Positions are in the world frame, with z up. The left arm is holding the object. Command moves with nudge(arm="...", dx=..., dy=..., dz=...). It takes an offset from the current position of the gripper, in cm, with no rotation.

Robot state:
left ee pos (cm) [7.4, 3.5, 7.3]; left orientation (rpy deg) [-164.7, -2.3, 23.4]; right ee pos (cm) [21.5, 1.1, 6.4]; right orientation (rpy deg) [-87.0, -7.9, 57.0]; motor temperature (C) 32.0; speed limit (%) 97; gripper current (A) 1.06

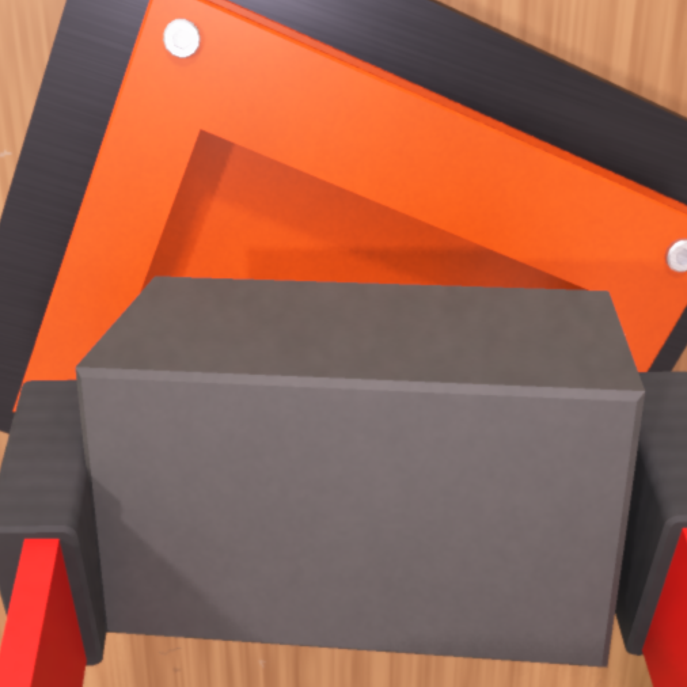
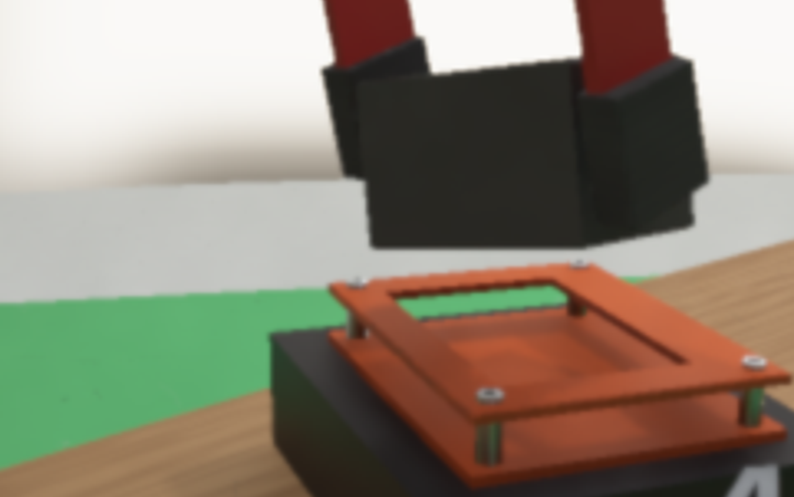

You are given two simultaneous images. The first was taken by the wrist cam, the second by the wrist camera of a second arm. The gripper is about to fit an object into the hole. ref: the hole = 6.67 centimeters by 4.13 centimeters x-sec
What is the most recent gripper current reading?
1.06 A
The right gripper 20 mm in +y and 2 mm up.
nudge(arm="right", dx=0.0, dy=2.0, dz=0.2)
